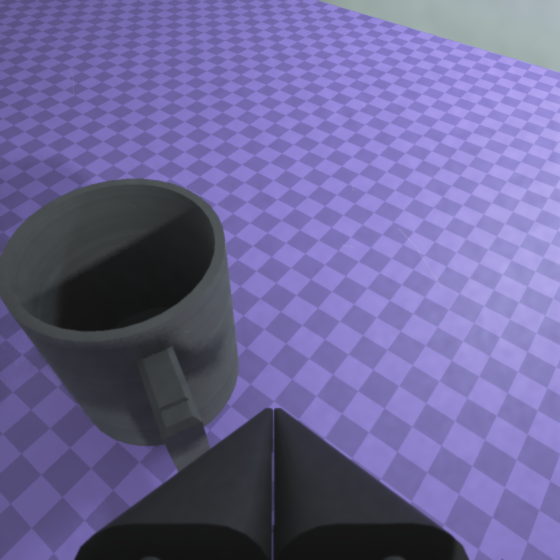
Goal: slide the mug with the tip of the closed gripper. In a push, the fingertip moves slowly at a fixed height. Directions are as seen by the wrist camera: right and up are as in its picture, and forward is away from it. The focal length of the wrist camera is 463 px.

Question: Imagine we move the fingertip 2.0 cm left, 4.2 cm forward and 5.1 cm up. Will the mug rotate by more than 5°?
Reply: Yes.
